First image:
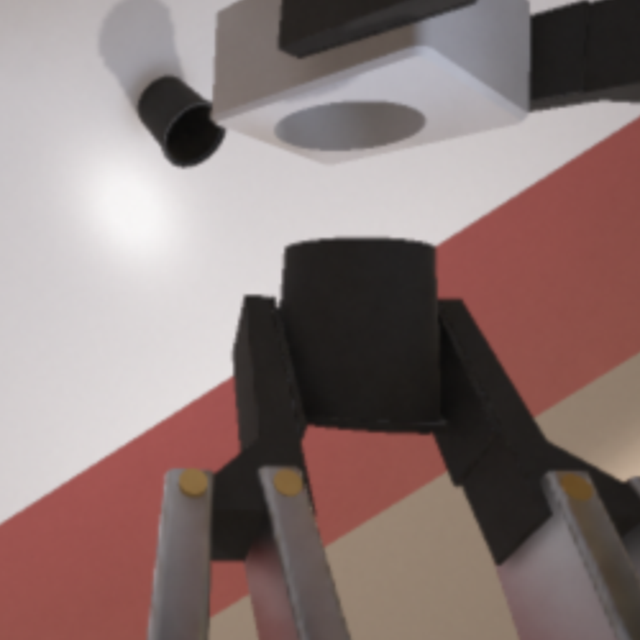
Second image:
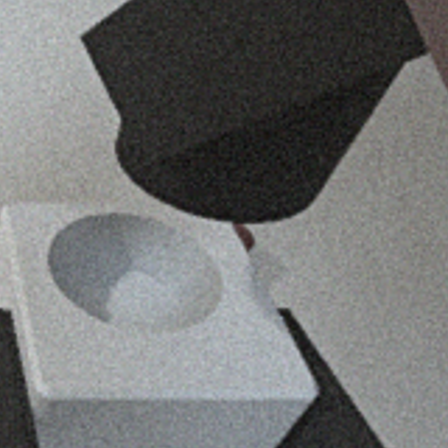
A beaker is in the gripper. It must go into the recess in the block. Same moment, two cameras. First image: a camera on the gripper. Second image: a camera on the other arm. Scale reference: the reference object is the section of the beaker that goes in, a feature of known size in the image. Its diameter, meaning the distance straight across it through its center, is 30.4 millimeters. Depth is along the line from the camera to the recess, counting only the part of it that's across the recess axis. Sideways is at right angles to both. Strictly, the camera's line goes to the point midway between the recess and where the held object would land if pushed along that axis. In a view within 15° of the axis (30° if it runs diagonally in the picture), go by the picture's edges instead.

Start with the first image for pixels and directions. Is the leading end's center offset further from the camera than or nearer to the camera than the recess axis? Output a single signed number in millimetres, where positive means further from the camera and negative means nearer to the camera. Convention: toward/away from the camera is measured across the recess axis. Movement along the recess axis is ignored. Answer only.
-6
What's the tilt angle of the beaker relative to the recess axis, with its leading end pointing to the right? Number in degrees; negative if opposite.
0
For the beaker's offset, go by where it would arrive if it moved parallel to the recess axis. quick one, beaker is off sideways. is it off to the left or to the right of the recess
to the right
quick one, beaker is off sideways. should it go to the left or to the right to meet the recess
to the left
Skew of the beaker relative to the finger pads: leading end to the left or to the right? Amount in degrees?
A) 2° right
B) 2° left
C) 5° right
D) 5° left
A
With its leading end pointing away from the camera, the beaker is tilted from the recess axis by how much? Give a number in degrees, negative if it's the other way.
0
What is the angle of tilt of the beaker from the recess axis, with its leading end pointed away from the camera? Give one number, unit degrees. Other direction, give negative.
0
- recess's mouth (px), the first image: (347,128)
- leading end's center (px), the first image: (357,249)
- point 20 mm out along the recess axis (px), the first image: (344,215)
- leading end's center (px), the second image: (214,160)
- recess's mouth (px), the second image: (133,268)
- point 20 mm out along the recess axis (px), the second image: (165,184)
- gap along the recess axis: 29 mm
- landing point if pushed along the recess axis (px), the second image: (159,288)
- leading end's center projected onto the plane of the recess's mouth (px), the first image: (361,118)
